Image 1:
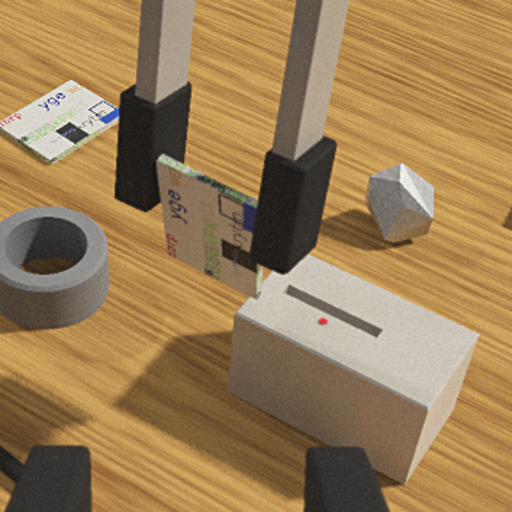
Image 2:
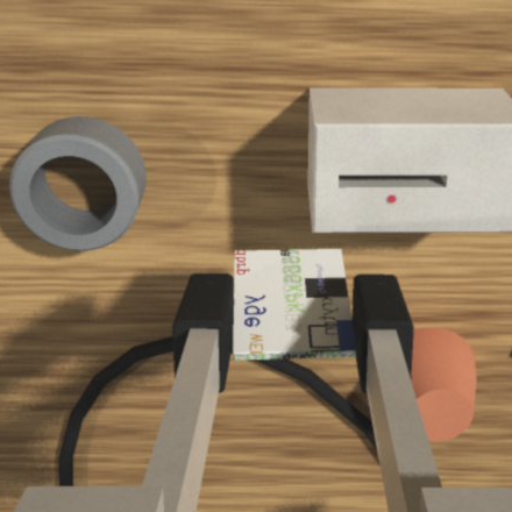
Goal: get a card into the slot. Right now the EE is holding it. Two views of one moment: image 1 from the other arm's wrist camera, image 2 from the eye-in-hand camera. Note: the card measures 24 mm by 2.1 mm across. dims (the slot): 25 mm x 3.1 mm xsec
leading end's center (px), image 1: x=214, y=274
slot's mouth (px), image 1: x=332, y=310
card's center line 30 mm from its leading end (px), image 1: x=209, y=187
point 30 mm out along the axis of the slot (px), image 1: x=350, y=212
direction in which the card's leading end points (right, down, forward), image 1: [0.04, 0.48, 0.87]
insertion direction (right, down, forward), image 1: [-0.04, 0.63, 0.78]
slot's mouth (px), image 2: x=392, y=181
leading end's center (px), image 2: x=288, y=252
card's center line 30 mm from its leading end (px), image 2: x=294, y=348
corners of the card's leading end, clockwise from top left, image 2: x=234, y=250, x=341, y=248, x=340, y=255, x=235, y=257
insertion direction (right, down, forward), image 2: [-0.03, -0.45, 0.89]
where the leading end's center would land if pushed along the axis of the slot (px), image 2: x=287, y=234
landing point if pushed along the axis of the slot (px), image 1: x=212, y=302
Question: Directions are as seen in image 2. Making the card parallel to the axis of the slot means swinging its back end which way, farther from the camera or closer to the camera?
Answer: closer
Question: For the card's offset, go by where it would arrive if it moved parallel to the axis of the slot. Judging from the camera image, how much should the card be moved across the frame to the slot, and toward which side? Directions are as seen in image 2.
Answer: 26 mm toward the right
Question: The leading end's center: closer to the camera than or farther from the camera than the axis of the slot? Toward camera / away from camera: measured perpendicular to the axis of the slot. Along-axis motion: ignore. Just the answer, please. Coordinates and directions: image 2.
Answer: farther
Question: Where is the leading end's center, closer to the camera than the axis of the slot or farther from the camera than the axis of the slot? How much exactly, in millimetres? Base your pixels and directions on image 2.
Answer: farther, 9 mm
